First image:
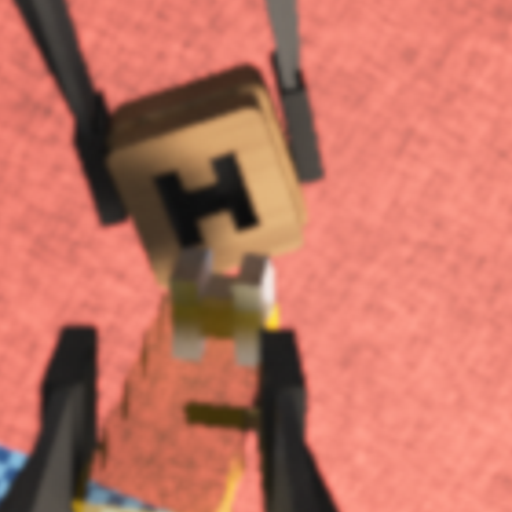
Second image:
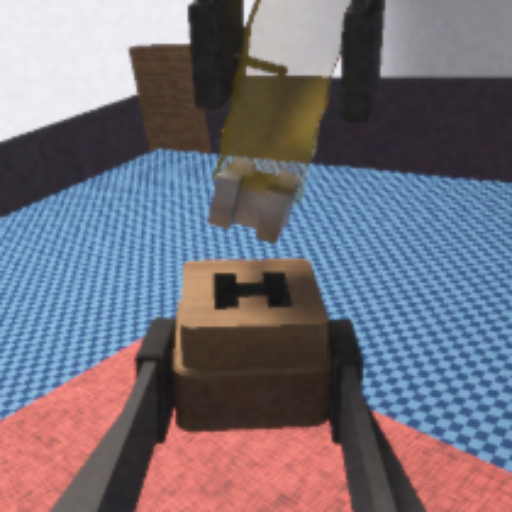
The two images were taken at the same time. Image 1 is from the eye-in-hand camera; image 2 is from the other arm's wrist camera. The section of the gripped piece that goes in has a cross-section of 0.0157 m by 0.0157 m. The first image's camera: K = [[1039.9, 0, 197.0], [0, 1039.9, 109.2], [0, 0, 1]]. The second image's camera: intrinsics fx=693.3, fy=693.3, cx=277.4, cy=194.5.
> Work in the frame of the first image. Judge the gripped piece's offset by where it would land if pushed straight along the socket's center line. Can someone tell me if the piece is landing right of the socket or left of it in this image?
It's landing right of it.
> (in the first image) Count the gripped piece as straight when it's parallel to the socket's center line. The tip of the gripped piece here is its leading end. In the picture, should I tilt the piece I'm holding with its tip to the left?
Yes
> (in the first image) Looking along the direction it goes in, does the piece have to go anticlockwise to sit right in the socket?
Yes
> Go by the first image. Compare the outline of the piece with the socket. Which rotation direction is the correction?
Counterclockwise
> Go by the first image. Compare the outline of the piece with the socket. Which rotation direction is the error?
Clockwise
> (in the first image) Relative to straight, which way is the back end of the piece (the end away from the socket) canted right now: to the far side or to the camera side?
Far side
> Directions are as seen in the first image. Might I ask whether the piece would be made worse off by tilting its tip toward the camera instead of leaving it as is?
Yes
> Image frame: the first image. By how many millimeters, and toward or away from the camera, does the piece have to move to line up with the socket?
12 mm toward the camera.
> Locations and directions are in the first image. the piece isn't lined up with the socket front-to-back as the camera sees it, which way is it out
back, away from the camera
